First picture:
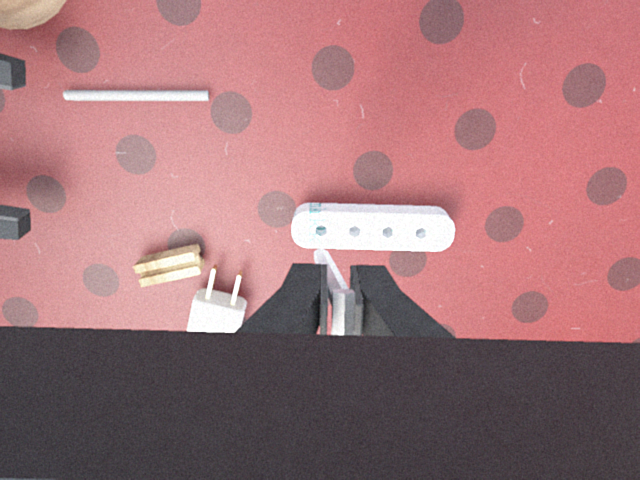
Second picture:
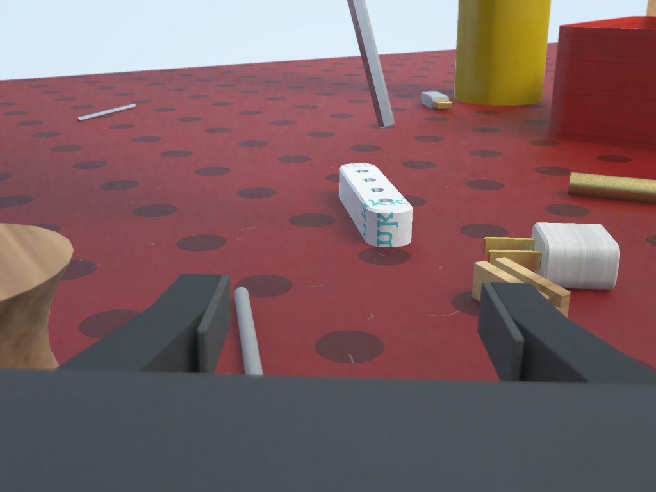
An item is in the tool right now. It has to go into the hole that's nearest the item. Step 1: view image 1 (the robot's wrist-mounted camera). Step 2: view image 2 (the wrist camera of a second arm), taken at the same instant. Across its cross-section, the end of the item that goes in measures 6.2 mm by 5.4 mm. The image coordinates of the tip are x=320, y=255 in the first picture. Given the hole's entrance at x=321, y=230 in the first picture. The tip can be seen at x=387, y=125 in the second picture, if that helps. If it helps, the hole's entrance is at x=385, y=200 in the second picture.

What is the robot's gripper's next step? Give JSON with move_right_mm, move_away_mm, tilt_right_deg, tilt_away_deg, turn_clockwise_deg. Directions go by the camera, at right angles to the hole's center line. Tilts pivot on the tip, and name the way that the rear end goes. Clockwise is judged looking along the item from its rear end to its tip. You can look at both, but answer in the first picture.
{"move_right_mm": 0.0, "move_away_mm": 0.0, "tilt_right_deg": -4, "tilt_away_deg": 15, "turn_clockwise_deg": 0}
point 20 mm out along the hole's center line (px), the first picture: x=320, y=247
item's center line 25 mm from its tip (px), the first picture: x=325, y=265
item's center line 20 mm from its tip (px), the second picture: x=374, y=72
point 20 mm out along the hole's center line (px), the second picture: x=386, y=149
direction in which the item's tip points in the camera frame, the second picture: [0.26, 0.92, 0.30]
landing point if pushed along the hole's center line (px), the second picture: x=385, y=200
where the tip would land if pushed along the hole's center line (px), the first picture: x=321, y=230
